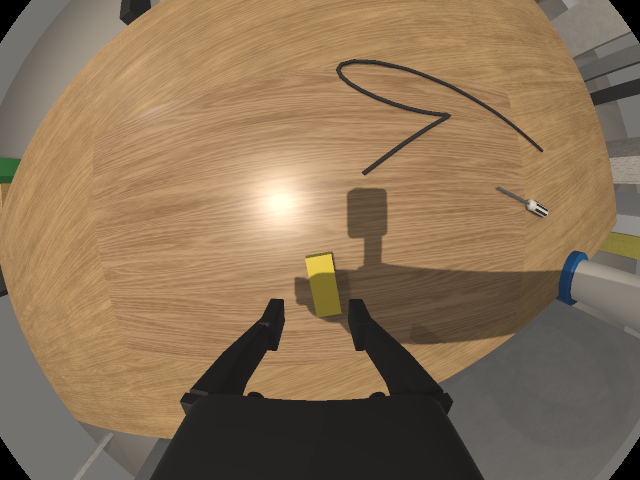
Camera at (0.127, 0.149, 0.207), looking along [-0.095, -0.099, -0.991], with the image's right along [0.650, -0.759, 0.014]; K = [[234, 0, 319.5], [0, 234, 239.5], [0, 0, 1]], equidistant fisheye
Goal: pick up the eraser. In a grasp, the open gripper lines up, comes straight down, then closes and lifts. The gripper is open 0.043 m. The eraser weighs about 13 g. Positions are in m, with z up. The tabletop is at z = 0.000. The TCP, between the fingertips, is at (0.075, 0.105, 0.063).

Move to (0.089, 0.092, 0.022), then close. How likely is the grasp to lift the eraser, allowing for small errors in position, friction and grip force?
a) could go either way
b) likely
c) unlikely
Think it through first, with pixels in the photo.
Open fingertips: (313, 288) and (364, 288)
Their height above the table: 0.022 m
Way in: clear.
Between the pads: nothing. They close 0.010 m short of it.
Answer: c

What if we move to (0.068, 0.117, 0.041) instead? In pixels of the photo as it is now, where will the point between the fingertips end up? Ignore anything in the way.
(298, 296)

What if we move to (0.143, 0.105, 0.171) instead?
(512, 292)
